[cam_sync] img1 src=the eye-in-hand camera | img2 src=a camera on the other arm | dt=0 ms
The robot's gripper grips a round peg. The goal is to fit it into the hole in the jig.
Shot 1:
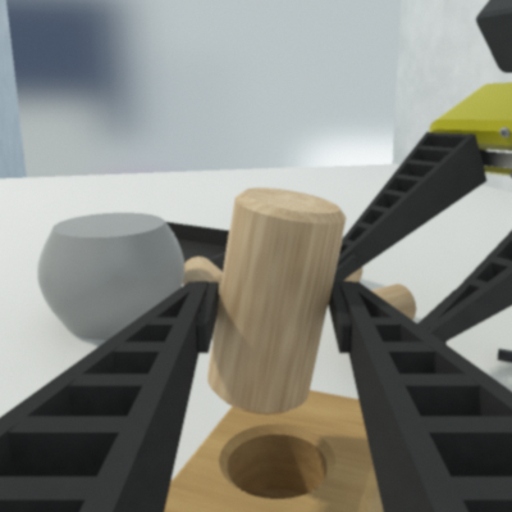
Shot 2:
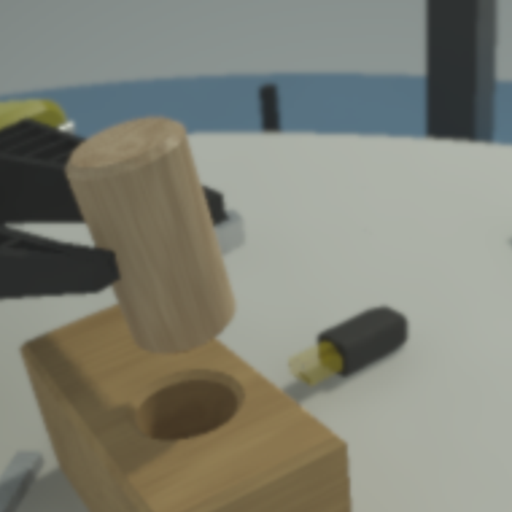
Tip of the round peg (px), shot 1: [257, 388]
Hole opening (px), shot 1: [277, 457]
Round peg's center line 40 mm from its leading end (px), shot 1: [285, 235]
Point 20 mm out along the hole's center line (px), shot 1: [277, 388]
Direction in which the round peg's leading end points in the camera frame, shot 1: [-0.17, 0.95, 0.27]
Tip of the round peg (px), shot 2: [185, 323]
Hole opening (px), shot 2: [184, 402]
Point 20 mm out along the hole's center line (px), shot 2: [170, 332]
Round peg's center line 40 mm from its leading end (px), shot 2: [134, 176]
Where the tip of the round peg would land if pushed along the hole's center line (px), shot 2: [198, 392]
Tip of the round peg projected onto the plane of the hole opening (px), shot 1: [257, 457]

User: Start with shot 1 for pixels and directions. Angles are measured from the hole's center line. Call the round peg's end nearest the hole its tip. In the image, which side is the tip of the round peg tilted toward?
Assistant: Left

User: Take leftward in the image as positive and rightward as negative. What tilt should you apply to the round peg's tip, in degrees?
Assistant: -10°

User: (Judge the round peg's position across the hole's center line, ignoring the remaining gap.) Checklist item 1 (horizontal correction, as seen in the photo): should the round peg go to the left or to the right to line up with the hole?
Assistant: Right

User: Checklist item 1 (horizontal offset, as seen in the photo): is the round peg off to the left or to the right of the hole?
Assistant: Left

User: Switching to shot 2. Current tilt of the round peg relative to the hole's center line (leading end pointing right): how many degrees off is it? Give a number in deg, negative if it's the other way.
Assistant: +8
